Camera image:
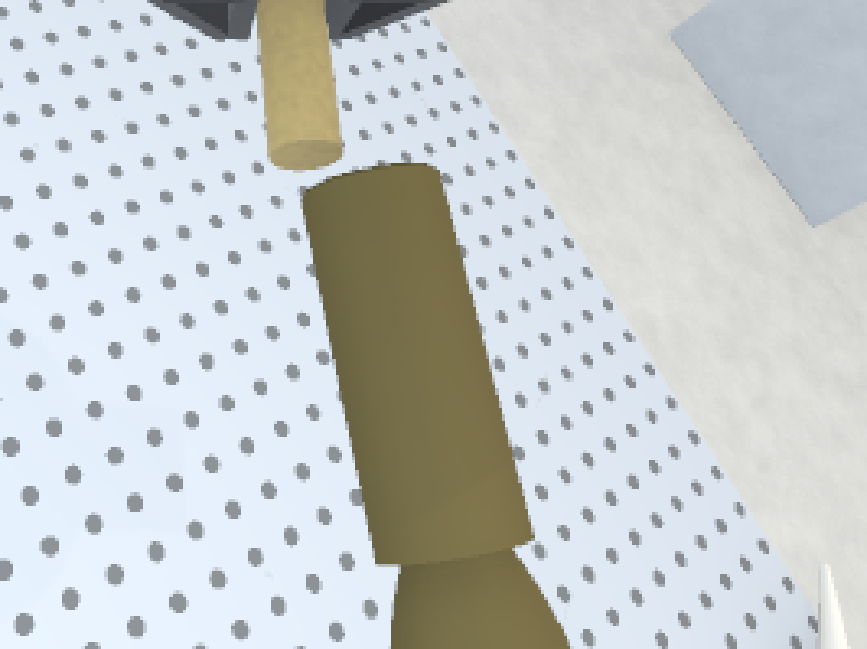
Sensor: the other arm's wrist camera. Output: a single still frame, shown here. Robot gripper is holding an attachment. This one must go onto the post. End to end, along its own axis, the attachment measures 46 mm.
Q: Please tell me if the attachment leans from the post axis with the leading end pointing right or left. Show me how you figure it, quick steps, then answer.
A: Leading end at (368, 183)
20 mm back along its center line: (440, 491)
If it were straight, that would be at (410, 492)
The difference has a component of 32.4 px right
At about 16.55 px/mm, that's 32.4 / 16.55 = 2.0 mm
Its back end leans asin(2.0 / 20) = 6° that way, so its leading end points left
=> Left

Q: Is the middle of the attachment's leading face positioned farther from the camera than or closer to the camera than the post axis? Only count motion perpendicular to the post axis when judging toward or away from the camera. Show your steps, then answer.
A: Leading end at (368, 183), post at (305, 155)
Gap along the axis ≈ 1.7 mm
Pushed straight on, it lands at (365, 160)
Its miss has a component of 11.5 px farther from the camera
Scale that way ≈ 5.75 px/mm
Offset = 11.5 / 5.75 = 2.0 mm
=> Farther

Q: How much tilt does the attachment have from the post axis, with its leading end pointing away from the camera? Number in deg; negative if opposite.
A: -9

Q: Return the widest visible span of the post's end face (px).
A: 75

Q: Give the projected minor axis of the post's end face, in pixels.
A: 30

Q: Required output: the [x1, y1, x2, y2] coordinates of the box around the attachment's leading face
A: [299, 161, 438, 202]

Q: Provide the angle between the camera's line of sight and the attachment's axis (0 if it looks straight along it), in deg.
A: 77

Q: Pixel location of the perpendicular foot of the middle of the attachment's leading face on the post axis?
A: (308, 177)
